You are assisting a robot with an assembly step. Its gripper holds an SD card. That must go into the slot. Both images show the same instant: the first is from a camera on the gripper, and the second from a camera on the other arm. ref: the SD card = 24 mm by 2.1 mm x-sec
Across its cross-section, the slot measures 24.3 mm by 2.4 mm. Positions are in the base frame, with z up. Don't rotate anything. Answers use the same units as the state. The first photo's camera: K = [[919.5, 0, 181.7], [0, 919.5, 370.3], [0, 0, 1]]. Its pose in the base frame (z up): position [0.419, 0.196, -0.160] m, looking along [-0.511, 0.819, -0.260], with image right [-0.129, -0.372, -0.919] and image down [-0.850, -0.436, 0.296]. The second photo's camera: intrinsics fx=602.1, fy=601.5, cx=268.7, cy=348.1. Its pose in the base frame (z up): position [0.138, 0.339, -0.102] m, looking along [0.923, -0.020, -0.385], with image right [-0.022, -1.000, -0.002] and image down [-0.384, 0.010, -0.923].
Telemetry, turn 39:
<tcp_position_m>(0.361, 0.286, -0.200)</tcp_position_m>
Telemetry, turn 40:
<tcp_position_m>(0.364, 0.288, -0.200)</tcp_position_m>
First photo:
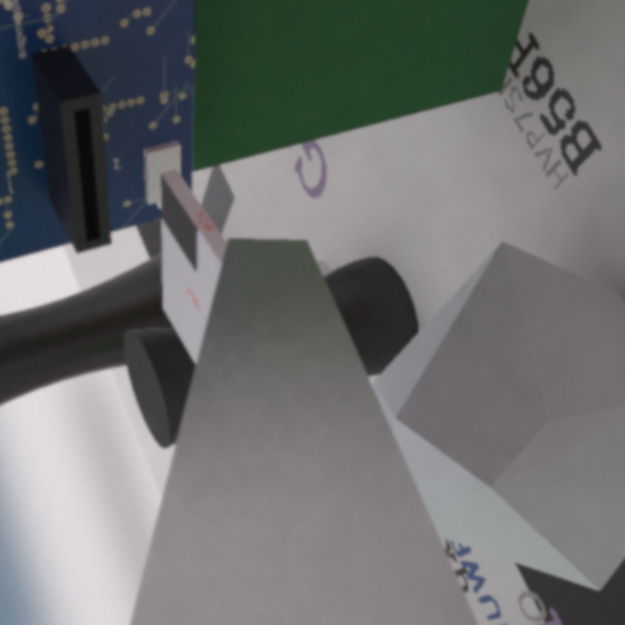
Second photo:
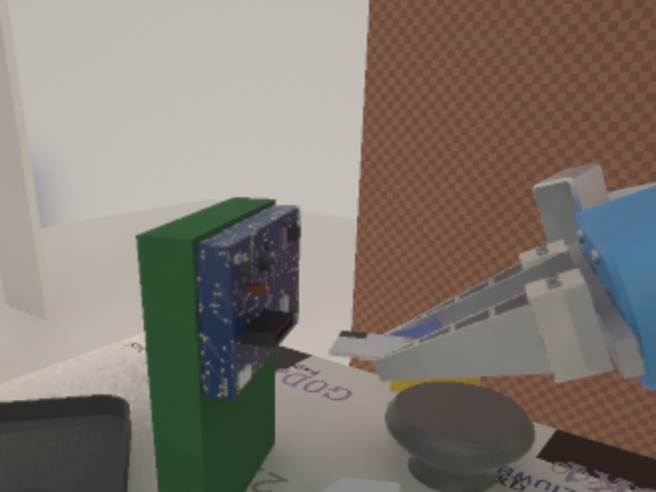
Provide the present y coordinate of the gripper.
0.288 m
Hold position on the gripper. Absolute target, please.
(0.364, 0.288, -0.200)
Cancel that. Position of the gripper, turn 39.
(0.361, 0.286, -0.200)
